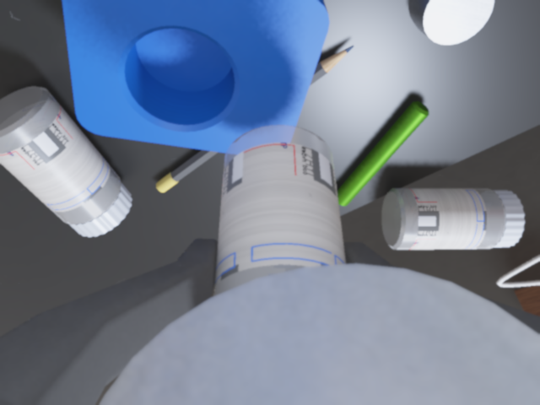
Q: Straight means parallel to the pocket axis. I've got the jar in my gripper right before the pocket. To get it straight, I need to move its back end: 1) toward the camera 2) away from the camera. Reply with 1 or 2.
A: 1
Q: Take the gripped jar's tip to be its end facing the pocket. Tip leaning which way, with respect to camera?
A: Toward the camera.
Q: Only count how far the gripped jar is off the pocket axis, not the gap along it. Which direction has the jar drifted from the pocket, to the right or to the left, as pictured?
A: It has drifted to the right.
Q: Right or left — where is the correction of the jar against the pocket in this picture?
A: Left
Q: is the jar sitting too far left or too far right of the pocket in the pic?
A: too far right
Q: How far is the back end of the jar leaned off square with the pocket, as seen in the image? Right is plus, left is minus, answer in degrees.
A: -2°
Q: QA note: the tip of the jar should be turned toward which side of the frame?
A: Left
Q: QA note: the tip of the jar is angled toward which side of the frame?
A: Right
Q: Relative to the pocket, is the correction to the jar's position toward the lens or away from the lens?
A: Toward the lens
